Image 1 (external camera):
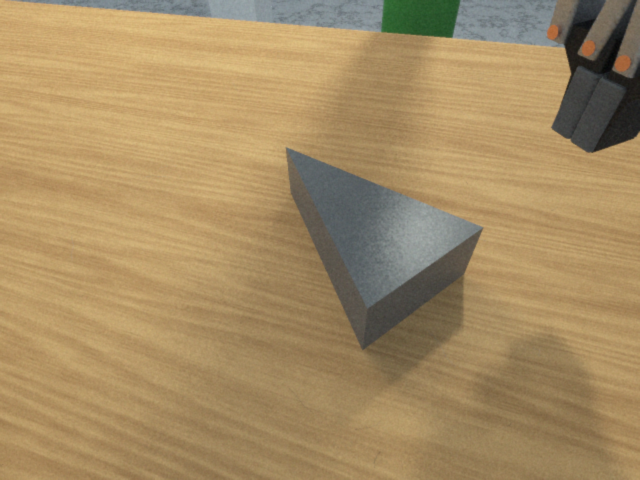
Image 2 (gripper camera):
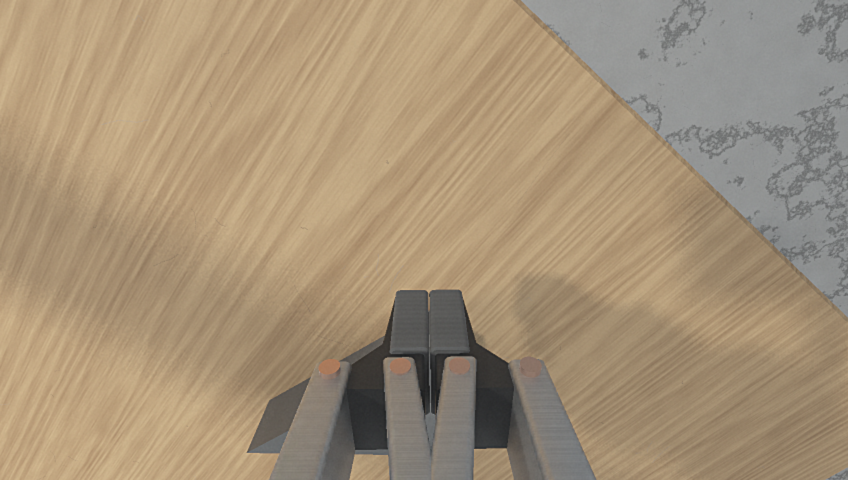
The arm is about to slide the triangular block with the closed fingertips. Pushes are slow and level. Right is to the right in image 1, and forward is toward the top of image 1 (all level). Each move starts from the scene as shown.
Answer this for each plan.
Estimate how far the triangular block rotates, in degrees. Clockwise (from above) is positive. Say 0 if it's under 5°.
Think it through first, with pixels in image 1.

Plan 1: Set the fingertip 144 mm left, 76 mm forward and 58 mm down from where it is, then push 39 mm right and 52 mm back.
Center of mass: (368, 241)
Path: (256, 153) to (317, 209)
The line of the push goes through the center of mass.
That leaves almost no lever to turn it.
Answer: 0

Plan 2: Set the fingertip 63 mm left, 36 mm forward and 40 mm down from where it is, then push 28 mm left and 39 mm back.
Center of mass: (368, 241)
Path: (397, 166) to (346, 221)
Looking along the push, its line passes 11 mm right of the center of mass.
Pushing on the right turns it counterclockwise.
Answer: -35
